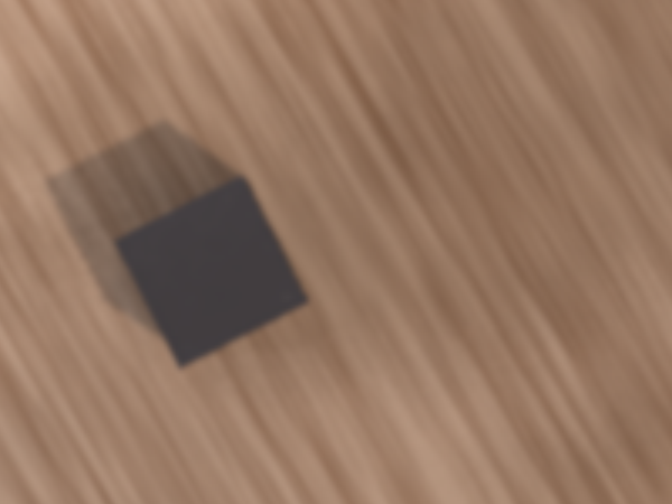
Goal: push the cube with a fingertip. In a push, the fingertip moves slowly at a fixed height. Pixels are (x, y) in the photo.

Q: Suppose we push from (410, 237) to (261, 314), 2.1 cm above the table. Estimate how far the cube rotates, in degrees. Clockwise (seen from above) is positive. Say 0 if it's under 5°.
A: 36

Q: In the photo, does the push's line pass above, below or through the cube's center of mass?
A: Below it

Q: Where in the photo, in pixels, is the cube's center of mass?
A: (215, 270)

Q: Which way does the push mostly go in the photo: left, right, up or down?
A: left
